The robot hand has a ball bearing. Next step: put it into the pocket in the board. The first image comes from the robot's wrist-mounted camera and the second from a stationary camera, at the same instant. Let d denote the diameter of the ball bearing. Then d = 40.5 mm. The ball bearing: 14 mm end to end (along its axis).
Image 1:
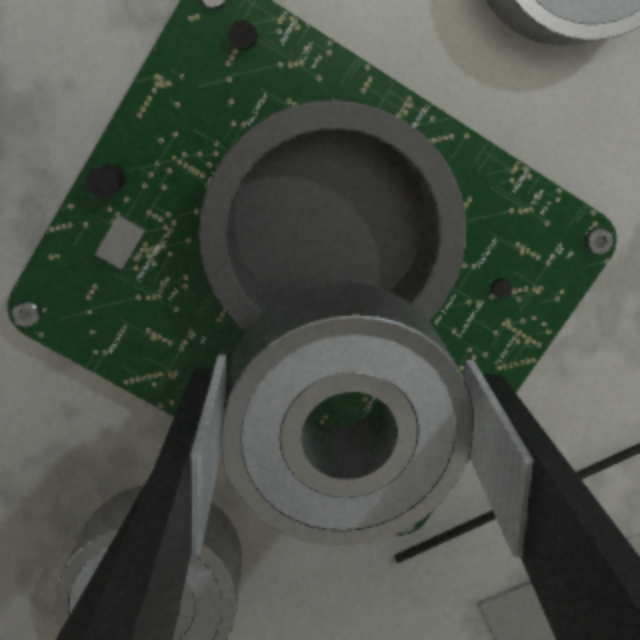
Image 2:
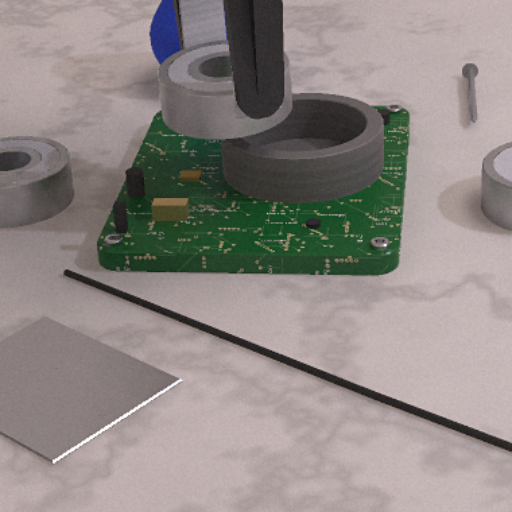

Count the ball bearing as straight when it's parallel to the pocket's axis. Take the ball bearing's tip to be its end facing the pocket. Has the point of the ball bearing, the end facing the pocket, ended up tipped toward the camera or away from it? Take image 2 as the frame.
Away from it

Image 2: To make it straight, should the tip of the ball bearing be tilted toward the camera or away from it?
The tip should be tilted 3° toward the camera.

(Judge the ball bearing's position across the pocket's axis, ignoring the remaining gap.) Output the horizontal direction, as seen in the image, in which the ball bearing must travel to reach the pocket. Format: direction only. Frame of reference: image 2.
right

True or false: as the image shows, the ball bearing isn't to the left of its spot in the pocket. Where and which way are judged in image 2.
False

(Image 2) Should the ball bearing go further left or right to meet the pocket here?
right

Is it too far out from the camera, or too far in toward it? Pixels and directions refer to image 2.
Too far in toward the camera, 10.9 mm.

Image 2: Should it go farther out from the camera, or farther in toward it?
Farther out from the camera, 10.9 mm.
